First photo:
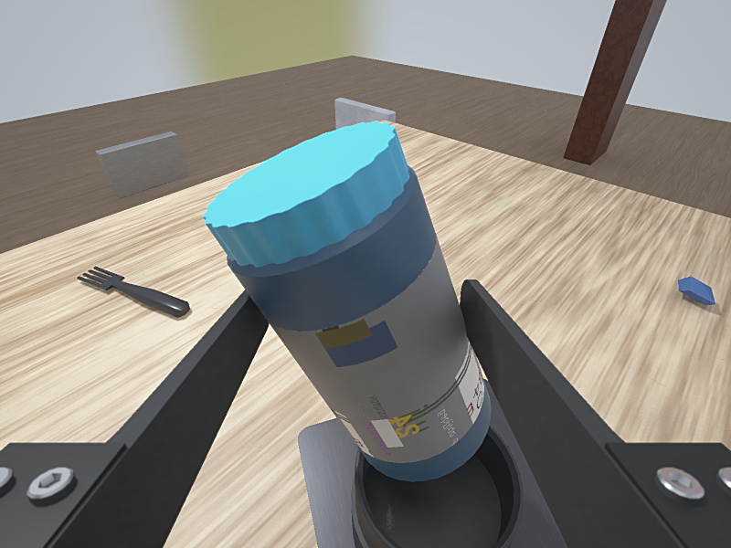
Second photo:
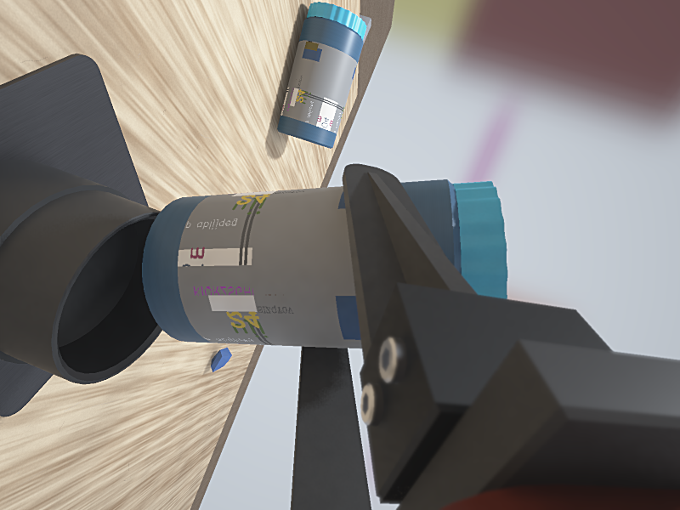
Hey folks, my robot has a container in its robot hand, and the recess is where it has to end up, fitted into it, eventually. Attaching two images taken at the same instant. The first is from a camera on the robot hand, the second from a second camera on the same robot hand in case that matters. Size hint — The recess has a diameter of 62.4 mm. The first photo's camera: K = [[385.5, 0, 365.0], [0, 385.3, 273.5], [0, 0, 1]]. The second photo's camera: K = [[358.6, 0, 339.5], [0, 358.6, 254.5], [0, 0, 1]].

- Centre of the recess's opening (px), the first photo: x=437, y=471
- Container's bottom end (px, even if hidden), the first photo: x=420, y=413
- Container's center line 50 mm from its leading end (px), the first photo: x=381, y=335
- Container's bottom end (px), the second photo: x=192, y=268
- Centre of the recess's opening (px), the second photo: x=136, y=296
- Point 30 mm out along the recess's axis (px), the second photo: x=205, y=323
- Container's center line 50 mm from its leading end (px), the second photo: x=303, y=267
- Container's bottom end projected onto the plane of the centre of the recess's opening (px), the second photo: x=170, y=260
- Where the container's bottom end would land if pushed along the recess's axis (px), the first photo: x=418, y=426
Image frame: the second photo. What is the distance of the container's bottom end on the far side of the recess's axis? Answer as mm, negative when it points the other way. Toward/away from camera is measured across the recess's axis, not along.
10.1
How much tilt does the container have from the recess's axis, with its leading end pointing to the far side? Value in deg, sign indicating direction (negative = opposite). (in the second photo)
13
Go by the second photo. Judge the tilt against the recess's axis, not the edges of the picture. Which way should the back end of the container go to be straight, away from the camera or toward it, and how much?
Away from the camera, 13 degrees.
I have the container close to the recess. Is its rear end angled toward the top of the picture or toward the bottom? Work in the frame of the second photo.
Top
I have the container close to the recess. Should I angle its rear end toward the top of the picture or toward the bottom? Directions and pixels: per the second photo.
Bottom
